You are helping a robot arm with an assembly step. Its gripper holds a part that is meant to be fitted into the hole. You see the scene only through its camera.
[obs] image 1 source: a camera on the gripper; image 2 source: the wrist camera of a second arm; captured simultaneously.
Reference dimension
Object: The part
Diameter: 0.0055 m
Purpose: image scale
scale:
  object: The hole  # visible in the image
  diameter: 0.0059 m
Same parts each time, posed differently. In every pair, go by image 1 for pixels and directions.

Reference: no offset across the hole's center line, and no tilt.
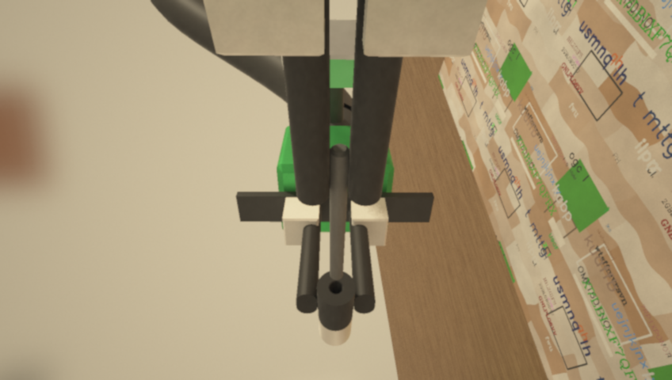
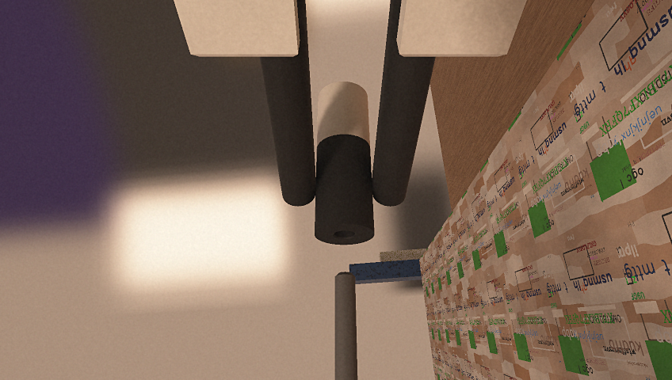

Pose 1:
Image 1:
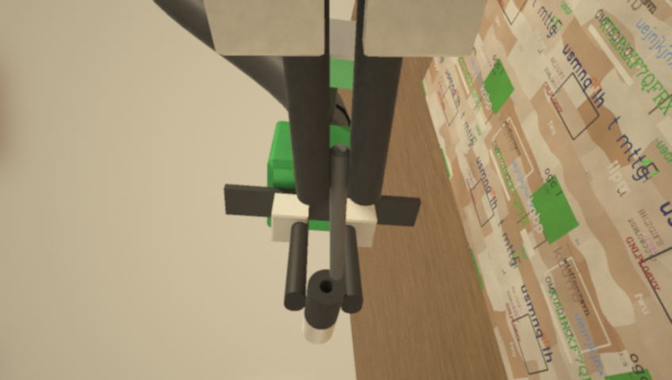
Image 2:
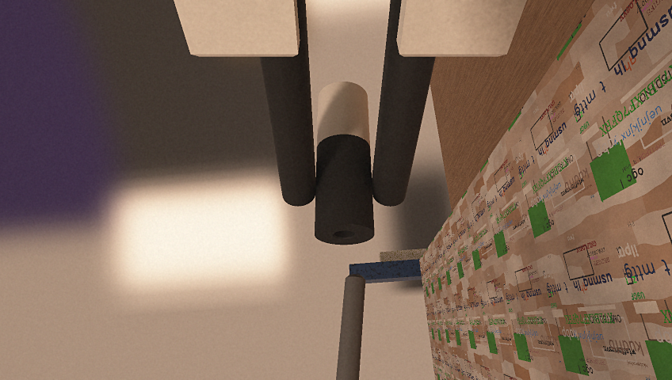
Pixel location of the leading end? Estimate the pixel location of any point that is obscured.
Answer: (336, 275)

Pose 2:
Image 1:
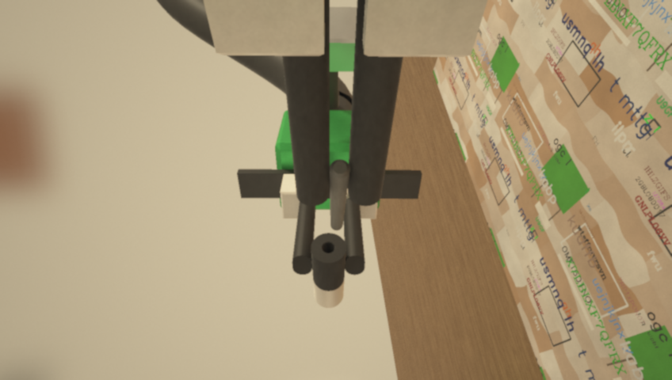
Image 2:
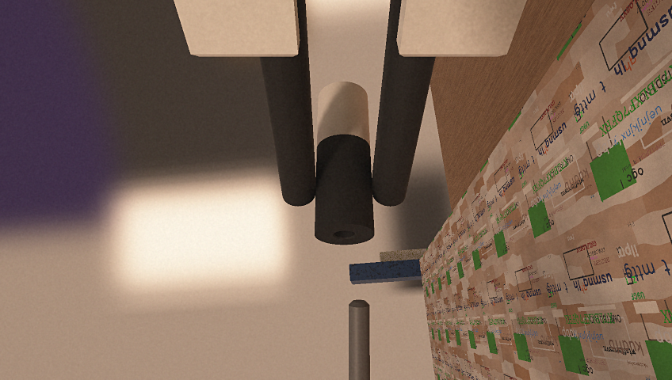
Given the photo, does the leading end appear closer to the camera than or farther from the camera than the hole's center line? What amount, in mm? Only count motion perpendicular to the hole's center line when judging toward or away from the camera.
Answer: 0.1 mm farther
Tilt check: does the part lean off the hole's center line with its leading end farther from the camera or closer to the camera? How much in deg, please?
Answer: 24° farther
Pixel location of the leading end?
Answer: (336, 224)

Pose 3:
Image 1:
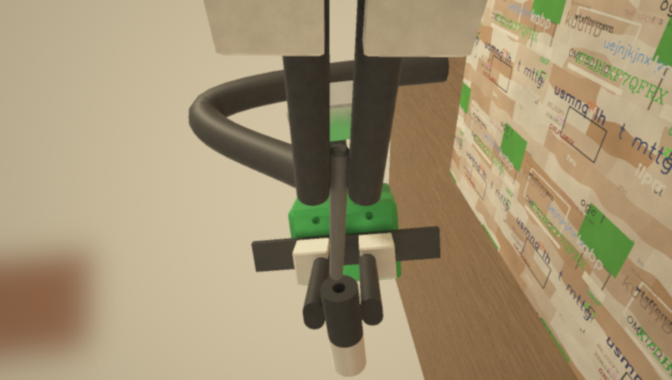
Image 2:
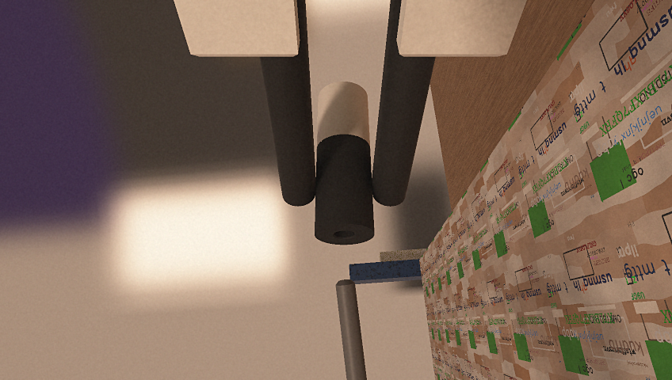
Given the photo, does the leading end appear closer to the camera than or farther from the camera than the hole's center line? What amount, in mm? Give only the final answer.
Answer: 5.0 mm closer
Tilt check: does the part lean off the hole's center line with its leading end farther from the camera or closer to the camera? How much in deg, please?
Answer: 21° farther
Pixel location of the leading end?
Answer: (336, 275)
